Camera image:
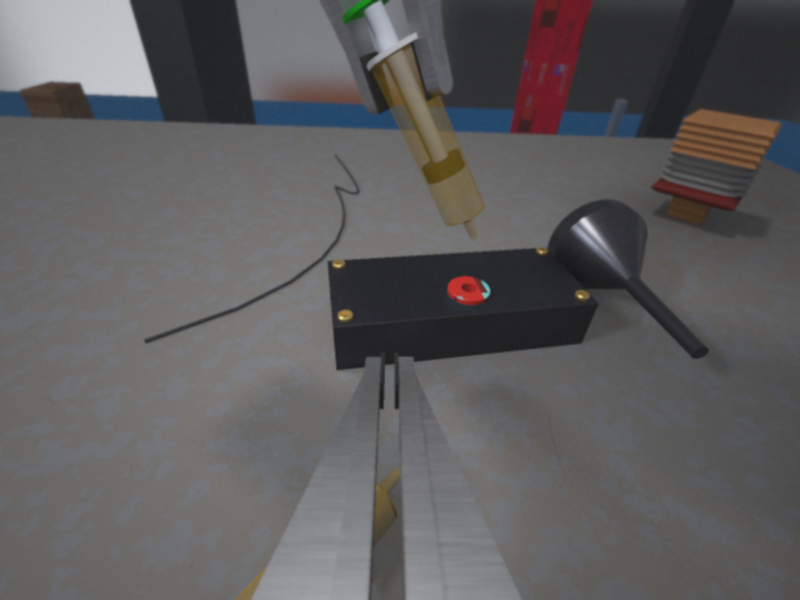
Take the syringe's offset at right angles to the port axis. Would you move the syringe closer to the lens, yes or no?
No

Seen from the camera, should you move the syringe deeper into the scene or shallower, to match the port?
Deeper

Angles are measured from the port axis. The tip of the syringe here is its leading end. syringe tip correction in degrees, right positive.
-31

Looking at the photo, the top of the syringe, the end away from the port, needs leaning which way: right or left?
right

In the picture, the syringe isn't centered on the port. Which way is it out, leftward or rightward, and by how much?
Leftward, 1.4 mm
